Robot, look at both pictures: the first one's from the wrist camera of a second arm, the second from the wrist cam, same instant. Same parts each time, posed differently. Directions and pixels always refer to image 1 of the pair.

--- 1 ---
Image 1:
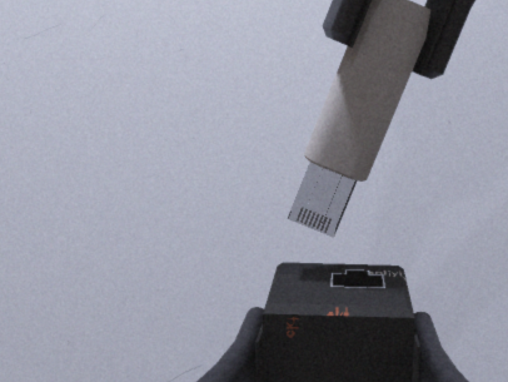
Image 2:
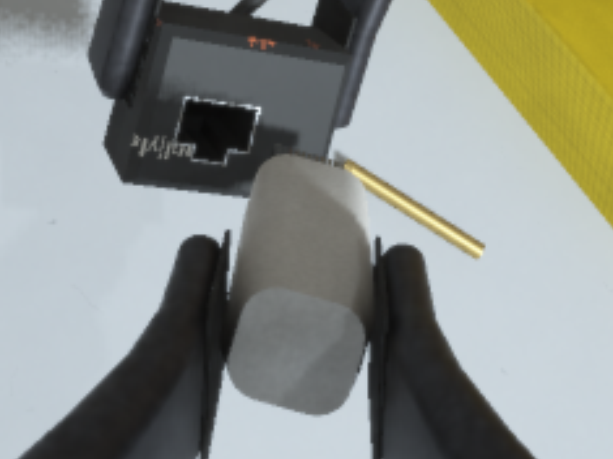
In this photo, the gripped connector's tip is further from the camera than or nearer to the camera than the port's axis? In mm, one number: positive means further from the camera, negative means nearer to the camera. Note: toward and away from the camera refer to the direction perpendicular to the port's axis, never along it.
+1.9
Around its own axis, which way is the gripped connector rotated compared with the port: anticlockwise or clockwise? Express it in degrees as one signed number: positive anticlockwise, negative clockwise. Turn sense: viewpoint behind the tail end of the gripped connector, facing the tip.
-2
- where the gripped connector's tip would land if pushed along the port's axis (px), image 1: (310, 276)
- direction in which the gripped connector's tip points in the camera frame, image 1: [-0.37, 0.92, 0.08]

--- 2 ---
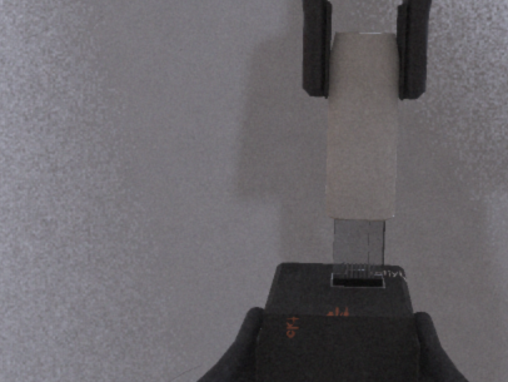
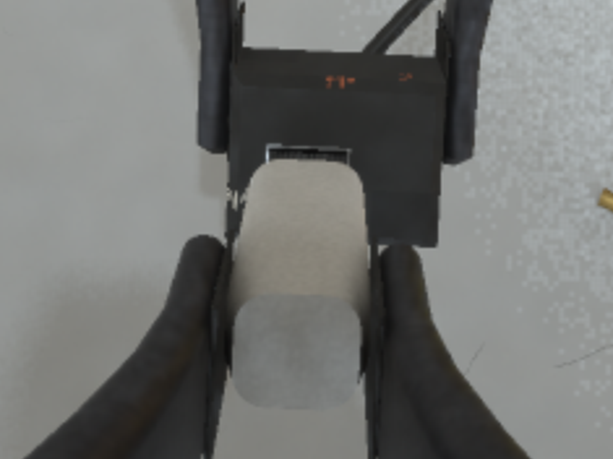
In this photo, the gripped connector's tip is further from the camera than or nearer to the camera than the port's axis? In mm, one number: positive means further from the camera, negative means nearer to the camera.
0.0
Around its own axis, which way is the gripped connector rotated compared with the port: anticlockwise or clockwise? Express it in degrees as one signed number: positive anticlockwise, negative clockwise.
0
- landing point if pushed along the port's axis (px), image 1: (357, 280)
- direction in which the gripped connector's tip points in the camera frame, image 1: [-0.03, 0.99, 0.11]
